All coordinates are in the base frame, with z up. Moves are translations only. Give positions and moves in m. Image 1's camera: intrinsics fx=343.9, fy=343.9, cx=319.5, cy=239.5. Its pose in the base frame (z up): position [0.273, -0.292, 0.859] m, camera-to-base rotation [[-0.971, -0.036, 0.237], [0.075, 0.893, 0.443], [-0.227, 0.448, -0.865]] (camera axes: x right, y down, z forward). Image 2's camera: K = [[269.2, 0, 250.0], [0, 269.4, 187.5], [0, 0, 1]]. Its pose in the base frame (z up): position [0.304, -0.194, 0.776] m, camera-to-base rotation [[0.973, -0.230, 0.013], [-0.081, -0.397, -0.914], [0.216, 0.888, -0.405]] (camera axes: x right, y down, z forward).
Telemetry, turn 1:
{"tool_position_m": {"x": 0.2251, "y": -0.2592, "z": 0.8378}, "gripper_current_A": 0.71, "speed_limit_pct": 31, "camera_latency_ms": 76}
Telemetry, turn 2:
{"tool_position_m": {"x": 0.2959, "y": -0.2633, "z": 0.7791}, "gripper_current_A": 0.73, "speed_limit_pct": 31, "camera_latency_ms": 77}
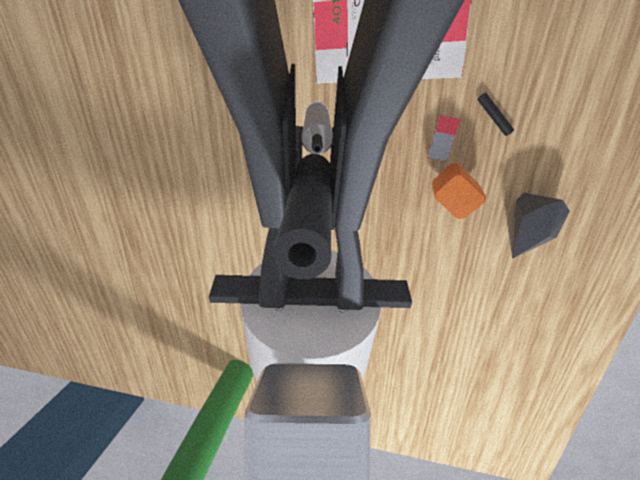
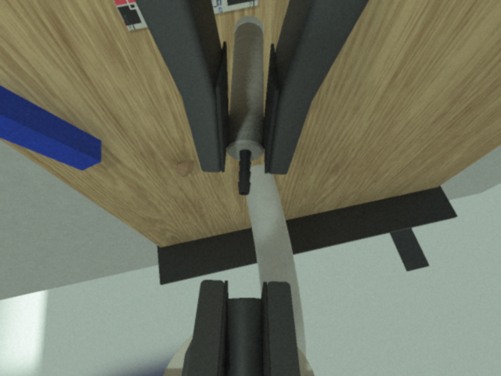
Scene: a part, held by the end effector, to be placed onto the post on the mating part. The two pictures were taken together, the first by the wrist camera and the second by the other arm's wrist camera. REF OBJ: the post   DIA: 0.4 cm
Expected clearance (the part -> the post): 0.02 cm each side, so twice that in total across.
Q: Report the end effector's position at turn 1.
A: {"x": 0.2251, "y": -0.2592, "z": 0.8378}
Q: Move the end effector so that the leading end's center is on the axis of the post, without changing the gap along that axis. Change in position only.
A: {"x": -0.0006, "y": 0.0015, "z": -0.0002}
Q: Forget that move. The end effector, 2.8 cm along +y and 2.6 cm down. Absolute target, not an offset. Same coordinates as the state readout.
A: {"x": 0.2959, "y": -0.2353, "z": 0.7531}
